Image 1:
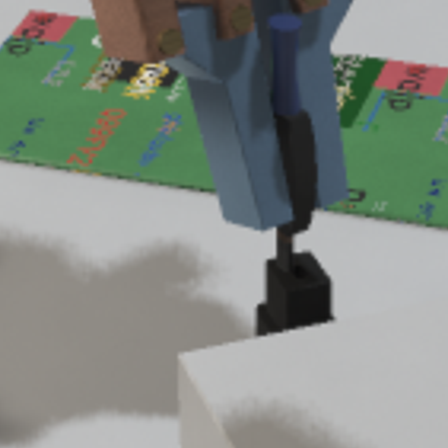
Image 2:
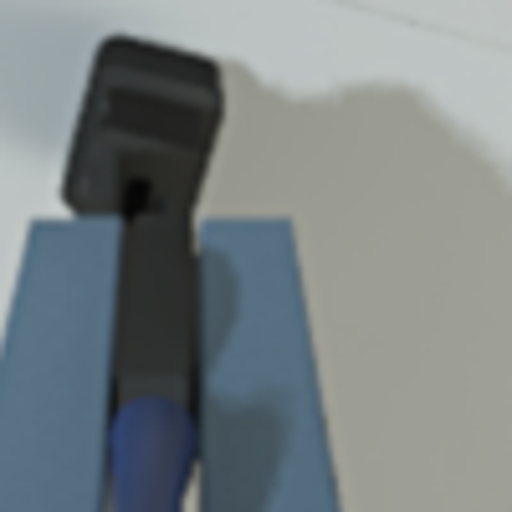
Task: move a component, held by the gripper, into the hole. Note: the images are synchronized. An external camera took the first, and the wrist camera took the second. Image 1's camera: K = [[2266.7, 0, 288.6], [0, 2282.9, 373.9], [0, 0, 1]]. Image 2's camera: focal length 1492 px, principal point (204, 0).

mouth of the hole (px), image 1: (298, 271)
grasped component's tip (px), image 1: (285, 267)
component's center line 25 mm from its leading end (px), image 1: (285, 154)
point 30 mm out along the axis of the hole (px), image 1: (299, 134)
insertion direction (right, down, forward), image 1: [0.00, 0.81, 0.59]
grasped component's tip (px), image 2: (166, 215)
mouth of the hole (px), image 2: (135, 201)
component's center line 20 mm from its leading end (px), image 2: (160, 327)
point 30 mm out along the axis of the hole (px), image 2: (116, 379)
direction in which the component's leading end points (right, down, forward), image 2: [0.00, -0.28, 0.96]
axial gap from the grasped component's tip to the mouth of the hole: 1.5 mm
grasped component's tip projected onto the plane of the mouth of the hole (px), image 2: (167, 208)
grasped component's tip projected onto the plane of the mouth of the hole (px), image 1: (285, 274)
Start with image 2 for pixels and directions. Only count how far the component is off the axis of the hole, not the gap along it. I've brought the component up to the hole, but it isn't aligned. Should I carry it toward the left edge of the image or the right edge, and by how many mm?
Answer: The left edge, 2.8 mm
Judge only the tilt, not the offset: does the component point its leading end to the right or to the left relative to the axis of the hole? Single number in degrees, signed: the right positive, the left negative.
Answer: 0
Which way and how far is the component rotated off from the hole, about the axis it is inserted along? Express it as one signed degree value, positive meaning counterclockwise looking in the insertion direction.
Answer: +15°
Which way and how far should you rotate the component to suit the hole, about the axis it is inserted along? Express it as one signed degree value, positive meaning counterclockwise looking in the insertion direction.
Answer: -15°
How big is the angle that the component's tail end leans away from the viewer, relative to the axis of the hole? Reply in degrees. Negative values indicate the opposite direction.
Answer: 0
